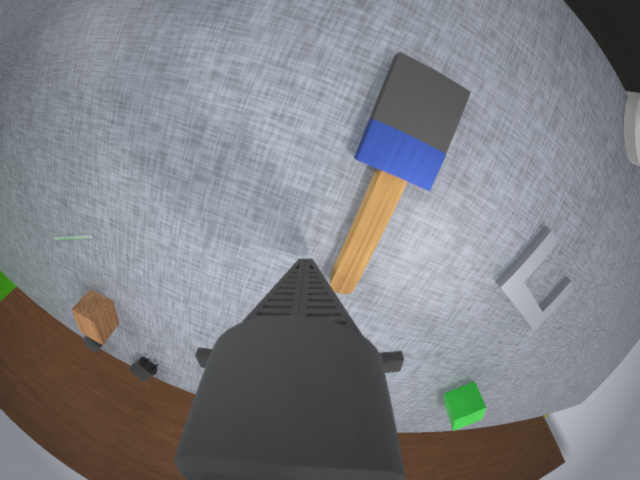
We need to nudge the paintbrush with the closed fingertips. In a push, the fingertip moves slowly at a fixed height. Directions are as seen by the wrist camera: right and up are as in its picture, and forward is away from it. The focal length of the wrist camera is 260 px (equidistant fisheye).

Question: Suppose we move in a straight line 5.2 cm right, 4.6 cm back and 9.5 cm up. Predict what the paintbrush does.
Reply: It slides, and turns clockwise by about 20° (seen from above).

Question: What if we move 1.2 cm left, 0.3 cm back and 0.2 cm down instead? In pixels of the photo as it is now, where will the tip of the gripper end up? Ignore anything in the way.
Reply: (288, 264)
